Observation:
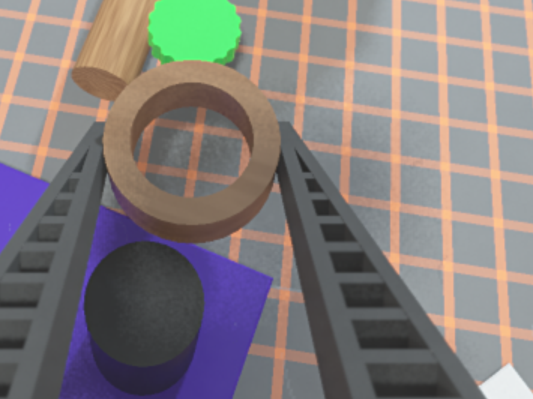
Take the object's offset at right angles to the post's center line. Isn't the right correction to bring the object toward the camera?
Yes
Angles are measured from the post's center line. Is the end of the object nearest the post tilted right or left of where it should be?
right
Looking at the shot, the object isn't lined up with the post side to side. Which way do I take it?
Left
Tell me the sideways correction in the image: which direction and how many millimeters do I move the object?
Left, 8 mm
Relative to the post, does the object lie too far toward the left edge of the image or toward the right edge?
It lies too far toward the right edge.
